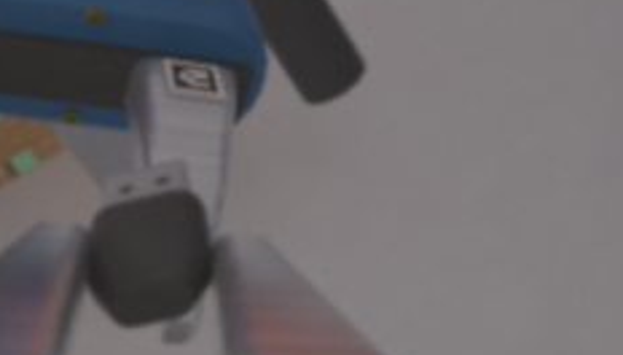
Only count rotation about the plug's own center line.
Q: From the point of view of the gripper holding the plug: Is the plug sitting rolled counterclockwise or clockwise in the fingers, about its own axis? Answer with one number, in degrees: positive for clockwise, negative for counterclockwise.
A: -18
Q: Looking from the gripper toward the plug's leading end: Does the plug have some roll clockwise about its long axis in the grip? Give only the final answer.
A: no
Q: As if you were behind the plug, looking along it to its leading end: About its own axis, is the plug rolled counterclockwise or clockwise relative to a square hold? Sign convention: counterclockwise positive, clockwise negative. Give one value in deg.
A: 18
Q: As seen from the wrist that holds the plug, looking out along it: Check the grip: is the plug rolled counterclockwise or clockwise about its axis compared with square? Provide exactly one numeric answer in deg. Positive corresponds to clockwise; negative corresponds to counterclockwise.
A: -18
